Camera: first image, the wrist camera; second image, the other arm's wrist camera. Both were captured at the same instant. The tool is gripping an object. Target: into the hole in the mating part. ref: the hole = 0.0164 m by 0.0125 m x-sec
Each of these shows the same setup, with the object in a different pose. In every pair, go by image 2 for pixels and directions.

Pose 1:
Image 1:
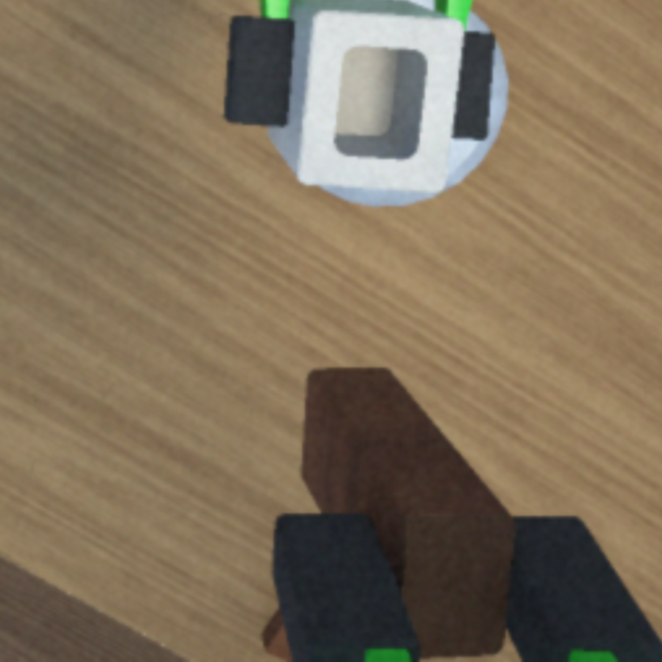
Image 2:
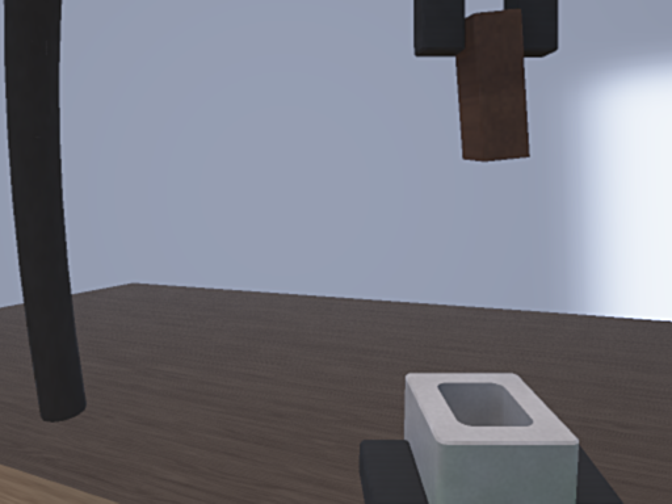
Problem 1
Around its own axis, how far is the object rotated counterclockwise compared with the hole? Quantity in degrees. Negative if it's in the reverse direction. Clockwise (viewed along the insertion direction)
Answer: +2.5
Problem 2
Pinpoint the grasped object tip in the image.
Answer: [494, 158]
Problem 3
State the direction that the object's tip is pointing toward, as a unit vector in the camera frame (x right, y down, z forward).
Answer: [0.10, 0.99, 0.10]

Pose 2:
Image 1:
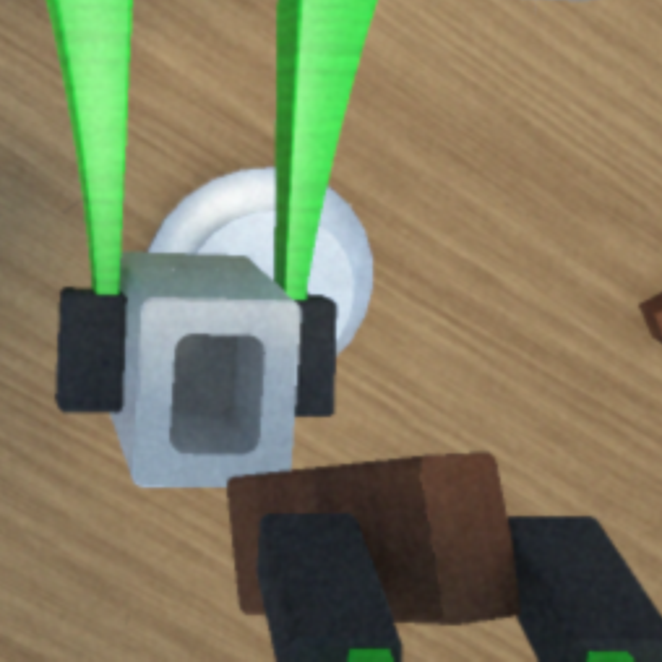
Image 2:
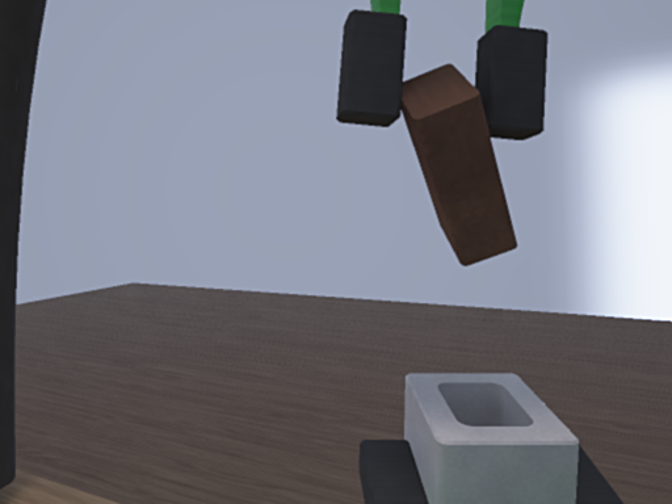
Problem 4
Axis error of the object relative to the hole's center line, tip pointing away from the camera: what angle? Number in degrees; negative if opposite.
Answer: +32.3
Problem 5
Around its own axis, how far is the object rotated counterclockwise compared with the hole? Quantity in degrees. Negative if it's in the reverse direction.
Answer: -0.9
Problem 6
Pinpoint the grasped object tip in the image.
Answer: [476, 234]
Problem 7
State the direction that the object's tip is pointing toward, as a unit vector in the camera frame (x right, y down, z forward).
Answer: [0.38, 0.78, 0.50]

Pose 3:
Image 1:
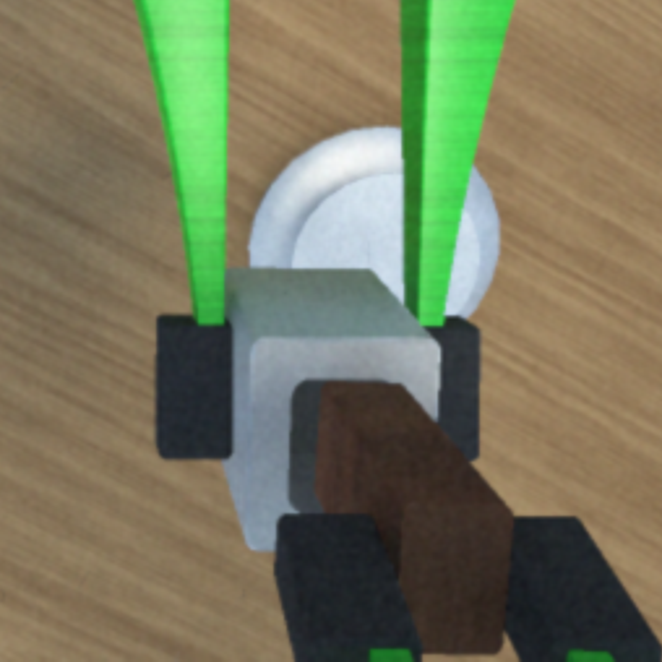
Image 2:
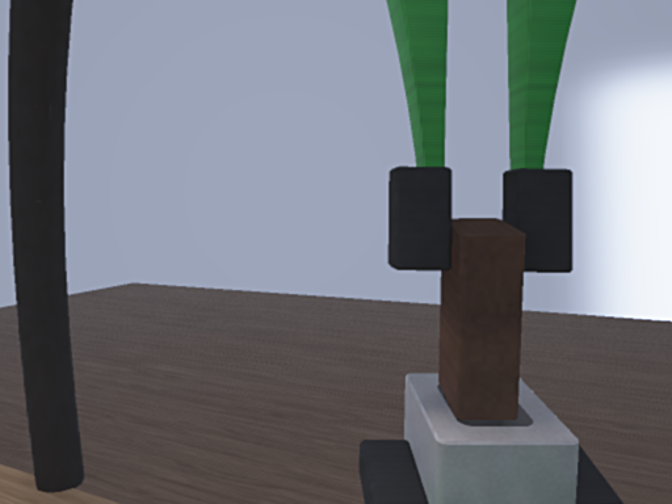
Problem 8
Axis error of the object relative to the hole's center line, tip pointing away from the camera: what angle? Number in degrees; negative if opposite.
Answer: +2.4
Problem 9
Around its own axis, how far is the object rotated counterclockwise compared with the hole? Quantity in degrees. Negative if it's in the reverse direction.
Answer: -2.3
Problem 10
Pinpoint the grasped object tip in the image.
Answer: [475, 398]
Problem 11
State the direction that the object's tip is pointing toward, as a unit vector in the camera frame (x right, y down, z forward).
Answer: [0.02, 0.99, 0.14]

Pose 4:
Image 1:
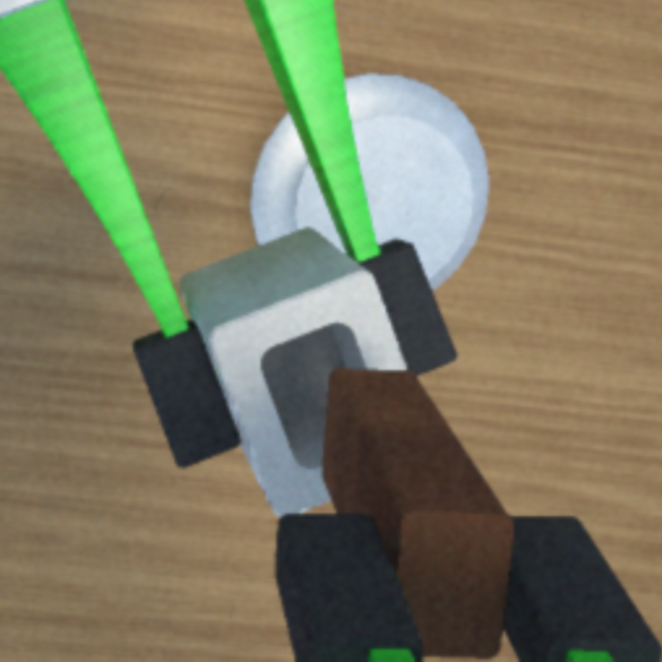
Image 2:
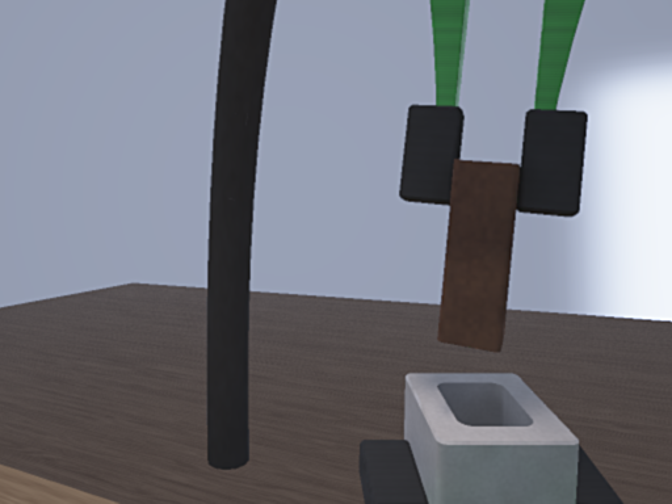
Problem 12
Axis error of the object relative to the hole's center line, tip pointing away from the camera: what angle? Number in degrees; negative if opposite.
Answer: -5.8
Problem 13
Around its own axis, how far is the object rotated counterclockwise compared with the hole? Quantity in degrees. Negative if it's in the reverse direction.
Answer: -23.0
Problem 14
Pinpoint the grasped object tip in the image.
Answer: [471, 337]
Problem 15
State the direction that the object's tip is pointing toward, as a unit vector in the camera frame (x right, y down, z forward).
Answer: [-0.09, 1.00, 0.03]
